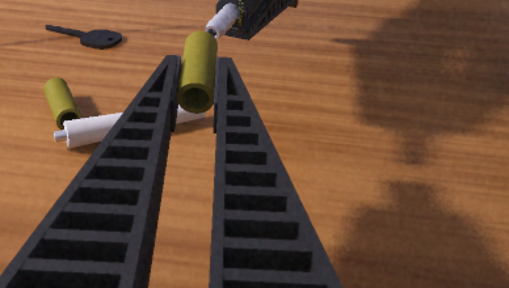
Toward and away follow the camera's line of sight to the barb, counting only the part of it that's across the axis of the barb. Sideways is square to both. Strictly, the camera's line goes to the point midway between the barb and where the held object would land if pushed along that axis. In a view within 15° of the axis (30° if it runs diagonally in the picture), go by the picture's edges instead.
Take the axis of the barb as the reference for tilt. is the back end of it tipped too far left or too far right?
right
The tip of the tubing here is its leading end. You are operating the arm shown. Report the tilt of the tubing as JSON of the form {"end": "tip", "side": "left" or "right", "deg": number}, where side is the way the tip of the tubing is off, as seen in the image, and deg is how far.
{"end": "tip", "side": "left", "deg": 18}
